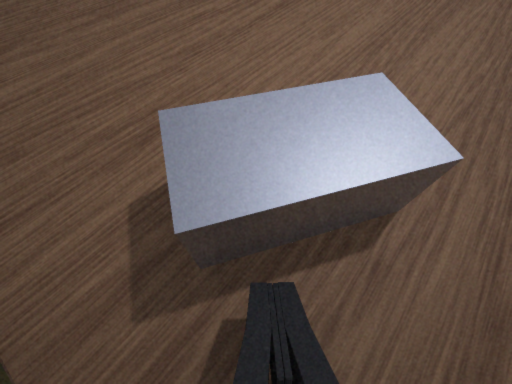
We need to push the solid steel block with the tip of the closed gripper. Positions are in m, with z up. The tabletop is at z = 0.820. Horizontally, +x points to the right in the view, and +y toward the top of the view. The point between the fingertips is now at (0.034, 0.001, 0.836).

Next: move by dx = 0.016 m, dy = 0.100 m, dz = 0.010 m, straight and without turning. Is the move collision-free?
No

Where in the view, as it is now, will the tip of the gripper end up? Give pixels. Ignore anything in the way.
(293, 119)

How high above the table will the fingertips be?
0.026 m
